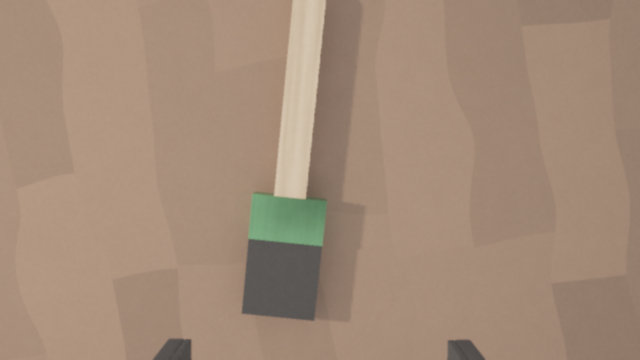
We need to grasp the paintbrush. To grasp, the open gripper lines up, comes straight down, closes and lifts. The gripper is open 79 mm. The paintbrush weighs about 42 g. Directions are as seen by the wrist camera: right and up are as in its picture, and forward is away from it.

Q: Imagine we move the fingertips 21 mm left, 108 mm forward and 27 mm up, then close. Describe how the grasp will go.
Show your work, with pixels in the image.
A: Open fingertips: (212, 230) and (353, 230)
Their height above the table: 18 mm
Way in: clear.
Between the pads: nothing. They close 5 mm short of it.
Answer: The fingers miss it, and close on air.

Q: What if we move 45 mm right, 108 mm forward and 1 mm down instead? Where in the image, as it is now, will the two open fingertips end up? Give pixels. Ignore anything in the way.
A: (330, 280) and (470, 280)

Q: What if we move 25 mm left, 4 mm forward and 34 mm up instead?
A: (118, 246) and (366, 247)

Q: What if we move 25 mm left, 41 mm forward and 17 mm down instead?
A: (161, 356) and (355, 357)
